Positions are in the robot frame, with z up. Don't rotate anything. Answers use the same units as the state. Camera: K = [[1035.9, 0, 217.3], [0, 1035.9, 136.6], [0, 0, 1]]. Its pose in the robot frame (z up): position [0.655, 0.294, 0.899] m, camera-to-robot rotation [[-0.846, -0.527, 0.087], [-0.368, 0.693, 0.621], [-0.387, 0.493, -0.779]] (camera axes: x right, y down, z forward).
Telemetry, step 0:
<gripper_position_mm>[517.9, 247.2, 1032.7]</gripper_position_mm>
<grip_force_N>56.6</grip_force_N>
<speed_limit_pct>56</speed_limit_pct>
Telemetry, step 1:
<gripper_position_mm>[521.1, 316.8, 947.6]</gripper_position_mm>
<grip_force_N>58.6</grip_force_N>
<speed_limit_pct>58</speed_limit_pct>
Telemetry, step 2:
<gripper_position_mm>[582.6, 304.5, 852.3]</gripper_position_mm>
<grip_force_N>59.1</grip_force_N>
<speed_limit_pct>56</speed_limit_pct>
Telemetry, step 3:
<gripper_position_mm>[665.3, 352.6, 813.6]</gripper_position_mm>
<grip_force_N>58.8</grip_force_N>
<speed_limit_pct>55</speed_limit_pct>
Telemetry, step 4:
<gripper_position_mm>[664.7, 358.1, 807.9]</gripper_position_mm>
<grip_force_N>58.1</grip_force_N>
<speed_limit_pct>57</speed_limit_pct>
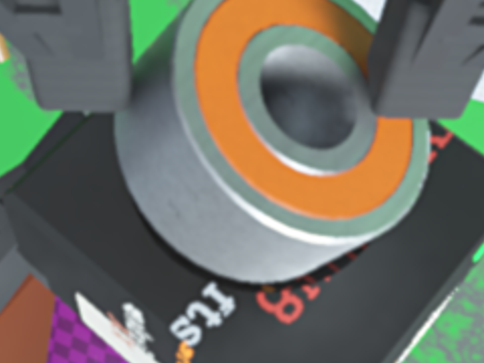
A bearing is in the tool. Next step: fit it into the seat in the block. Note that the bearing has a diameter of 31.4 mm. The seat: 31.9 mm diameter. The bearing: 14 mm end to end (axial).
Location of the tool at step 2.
[582.6, 304.5, 852.3]
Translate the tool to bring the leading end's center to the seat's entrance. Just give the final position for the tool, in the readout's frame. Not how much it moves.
[662.1, 363.1, 802.8]
